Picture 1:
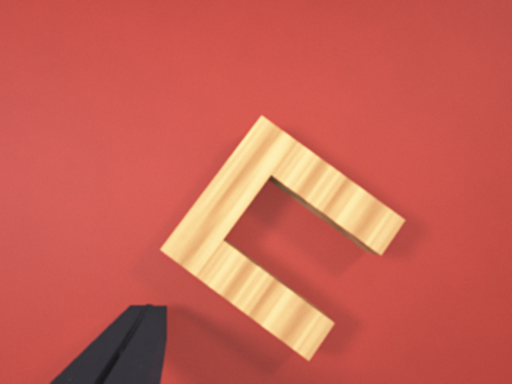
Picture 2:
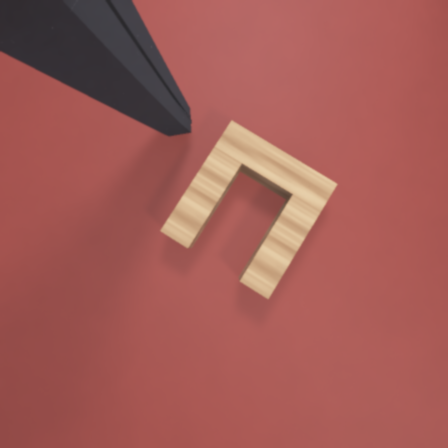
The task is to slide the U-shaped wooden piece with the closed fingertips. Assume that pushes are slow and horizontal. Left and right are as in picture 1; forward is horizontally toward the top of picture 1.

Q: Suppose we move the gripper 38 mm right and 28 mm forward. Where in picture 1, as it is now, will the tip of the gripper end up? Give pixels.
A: (229, 259)

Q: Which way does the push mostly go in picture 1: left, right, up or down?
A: right

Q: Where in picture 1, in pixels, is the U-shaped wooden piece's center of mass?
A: (272, 227)

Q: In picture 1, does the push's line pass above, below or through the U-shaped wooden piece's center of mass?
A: Through it

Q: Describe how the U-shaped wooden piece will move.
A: It slides along with almost no turn.

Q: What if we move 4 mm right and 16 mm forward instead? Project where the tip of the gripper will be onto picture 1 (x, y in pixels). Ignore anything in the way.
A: (159, 285)
